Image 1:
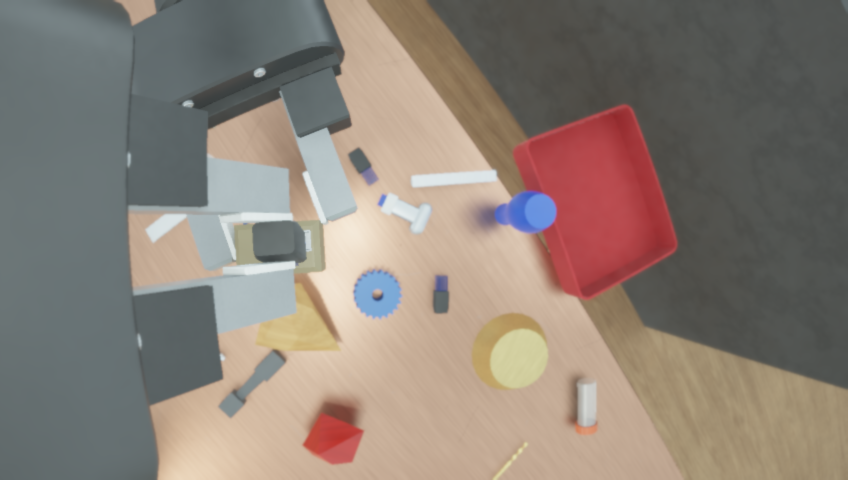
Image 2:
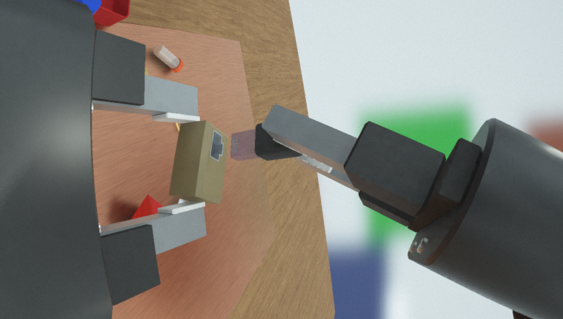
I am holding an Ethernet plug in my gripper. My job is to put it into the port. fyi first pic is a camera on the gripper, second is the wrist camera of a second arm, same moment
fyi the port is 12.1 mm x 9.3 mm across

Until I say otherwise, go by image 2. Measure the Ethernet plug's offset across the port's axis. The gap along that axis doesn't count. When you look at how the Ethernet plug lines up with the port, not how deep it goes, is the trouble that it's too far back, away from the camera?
Yes
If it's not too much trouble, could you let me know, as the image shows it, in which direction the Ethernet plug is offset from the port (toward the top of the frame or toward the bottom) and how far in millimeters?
Toward the bottom of the frame, 1 mm
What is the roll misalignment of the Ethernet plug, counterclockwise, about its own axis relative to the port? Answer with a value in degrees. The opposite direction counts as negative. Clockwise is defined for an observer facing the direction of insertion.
+2
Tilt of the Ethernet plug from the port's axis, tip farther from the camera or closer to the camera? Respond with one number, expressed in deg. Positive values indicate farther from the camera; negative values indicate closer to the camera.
+7
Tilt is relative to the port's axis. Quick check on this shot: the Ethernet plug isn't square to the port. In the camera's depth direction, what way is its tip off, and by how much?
Away from the camera, 7°
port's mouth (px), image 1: (294, 241)
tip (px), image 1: (291, 251)
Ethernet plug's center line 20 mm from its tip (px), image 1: (282, 245)
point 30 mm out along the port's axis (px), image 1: (278, 242)
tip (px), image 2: (234, 147)
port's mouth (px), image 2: (216, 145)
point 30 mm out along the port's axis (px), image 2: (275, 142)
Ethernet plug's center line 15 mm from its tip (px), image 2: (261, 142)
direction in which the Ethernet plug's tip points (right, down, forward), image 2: [-0.89, 0.13, 0.45]
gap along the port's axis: 0.8 cm
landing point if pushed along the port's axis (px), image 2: (220, 148)
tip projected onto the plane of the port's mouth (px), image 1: (295, 251)
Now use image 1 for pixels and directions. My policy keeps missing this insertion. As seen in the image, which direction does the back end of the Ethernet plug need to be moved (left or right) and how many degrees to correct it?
Left, 2 degrees
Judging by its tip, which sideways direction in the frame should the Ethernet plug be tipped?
Right
